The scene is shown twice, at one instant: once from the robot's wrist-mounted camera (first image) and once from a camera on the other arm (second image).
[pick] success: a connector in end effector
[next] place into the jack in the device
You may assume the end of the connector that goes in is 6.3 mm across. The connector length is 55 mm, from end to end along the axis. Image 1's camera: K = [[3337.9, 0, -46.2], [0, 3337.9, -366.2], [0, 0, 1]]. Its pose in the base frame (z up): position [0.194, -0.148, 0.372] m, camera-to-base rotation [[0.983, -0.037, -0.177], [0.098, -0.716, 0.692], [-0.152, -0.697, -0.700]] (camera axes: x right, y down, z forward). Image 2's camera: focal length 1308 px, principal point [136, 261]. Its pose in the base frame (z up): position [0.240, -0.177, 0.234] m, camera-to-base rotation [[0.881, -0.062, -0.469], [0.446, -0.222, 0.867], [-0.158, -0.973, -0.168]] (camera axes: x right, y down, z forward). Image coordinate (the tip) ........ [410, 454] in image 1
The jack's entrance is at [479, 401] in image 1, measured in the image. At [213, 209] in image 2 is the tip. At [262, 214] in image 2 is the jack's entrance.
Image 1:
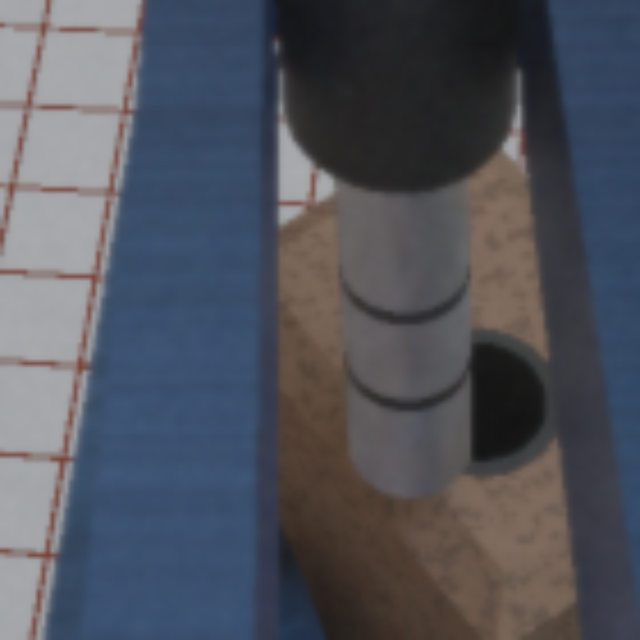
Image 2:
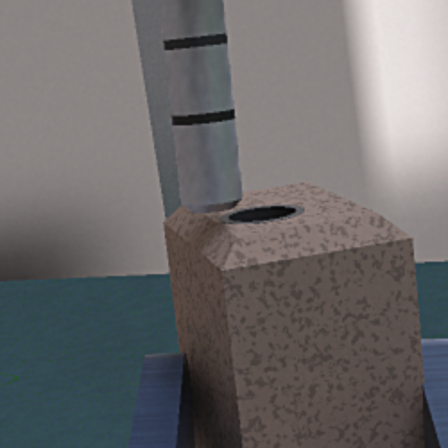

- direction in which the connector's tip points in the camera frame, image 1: [0.11, 0.71, 0.69]
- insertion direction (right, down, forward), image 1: [0.10, 0.67, 0.73]
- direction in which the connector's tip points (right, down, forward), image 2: [0.11, 0.98, 0.17]
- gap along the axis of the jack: 0.0016 m
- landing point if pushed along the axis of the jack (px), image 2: [214, 224]
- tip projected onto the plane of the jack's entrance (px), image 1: [410, 468]

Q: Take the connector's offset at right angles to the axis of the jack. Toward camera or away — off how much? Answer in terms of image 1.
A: 4.1 mm toward the camera.

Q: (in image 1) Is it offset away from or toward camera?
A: Toward

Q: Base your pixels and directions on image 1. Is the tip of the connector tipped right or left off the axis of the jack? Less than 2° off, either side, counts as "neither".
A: neither

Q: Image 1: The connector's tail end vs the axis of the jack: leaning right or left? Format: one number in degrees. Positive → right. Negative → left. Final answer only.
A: -1

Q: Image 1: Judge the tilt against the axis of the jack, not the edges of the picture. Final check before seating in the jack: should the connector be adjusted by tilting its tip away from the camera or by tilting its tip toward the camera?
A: It should be adjusted by tilting its tip 3° away from the camera.

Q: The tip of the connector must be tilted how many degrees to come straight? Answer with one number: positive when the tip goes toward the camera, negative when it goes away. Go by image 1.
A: -3°

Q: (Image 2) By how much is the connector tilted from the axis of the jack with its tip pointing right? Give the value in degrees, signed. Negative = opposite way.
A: -1

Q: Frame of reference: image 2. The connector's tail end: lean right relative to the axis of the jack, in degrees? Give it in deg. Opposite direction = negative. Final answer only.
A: 1
